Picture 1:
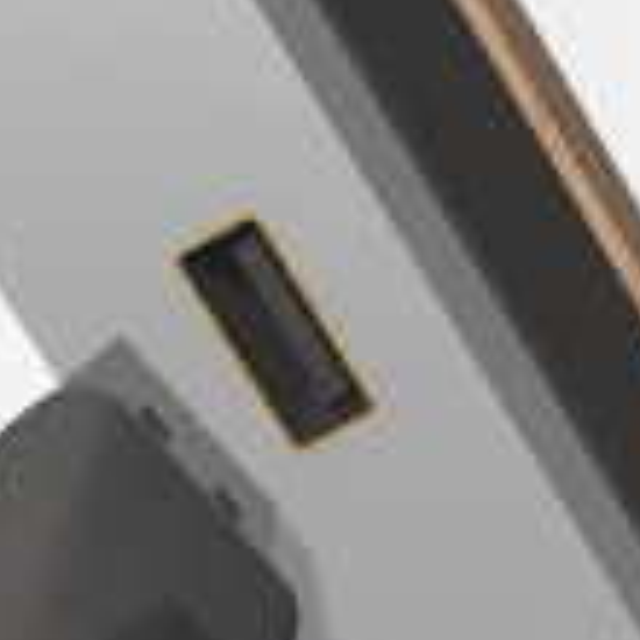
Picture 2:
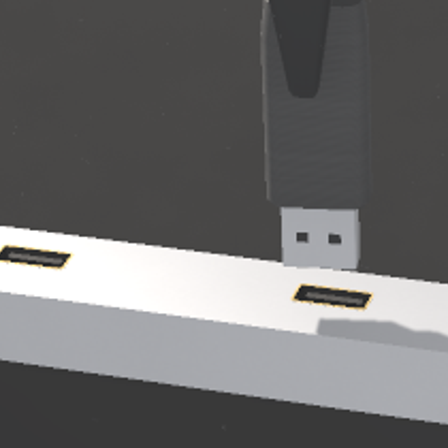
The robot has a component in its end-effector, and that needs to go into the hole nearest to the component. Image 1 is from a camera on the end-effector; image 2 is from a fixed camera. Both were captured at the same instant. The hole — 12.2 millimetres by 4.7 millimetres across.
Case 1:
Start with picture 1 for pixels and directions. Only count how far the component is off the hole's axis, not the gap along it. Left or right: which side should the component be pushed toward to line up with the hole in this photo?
right
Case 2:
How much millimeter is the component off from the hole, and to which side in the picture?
3.4 mm to the left
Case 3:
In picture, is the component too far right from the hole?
No
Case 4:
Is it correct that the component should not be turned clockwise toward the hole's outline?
No
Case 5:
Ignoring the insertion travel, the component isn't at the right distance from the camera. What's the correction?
Bring it closer to the camera.
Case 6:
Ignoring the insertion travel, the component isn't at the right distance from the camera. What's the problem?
It's too far from the camera.
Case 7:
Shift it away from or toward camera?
Toward
